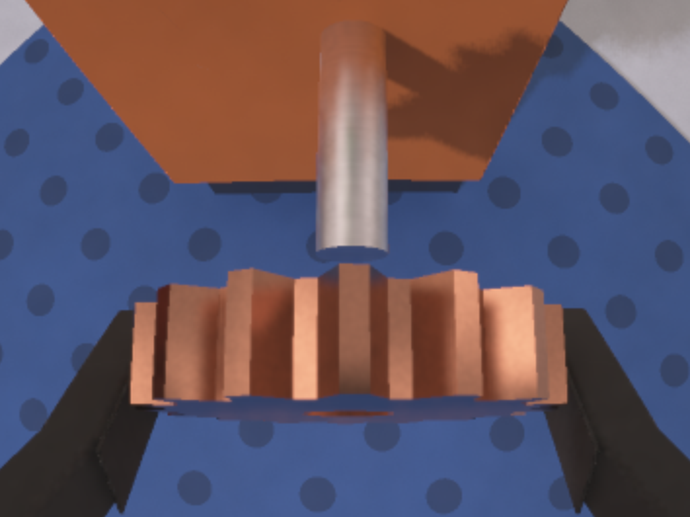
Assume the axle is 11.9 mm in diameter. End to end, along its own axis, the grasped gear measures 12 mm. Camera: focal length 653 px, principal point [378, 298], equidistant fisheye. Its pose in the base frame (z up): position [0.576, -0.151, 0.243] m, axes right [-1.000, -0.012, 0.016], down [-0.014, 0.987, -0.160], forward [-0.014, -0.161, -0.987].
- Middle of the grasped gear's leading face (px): [348, 324]
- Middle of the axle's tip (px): [351, 254]
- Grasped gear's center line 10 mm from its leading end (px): [348, 398]
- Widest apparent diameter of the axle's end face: 73 px
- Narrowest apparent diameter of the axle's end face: 17 px
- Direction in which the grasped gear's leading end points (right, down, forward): [-0.01, -0.97, 0.24]
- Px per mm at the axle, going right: 6.2
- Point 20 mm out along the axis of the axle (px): [351, 378]
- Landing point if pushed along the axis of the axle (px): [348, 228]
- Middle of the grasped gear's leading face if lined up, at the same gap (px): [351, 336]
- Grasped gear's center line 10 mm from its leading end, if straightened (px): [348, 398]
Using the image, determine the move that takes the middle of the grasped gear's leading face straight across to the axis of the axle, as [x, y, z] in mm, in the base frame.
[-0.1, 0.0, -15.9]
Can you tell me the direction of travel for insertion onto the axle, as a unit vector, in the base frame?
[0.02, -1.00, 0.00]
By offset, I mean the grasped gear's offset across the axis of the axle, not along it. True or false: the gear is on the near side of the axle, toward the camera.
True
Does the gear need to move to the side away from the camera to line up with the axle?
Yes
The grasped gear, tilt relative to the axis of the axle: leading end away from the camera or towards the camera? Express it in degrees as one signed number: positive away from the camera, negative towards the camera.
4
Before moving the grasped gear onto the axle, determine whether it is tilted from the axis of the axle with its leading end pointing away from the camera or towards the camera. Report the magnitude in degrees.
4 degrees away
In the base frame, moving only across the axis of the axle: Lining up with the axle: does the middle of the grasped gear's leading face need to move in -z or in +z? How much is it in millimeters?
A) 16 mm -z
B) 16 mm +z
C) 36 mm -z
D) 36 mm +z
A
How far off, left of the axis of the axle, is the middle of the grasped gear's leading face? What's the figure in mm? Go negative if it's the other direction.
1
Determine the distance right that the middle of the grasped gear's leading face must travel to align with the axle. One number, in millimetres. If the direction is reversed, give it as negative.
1
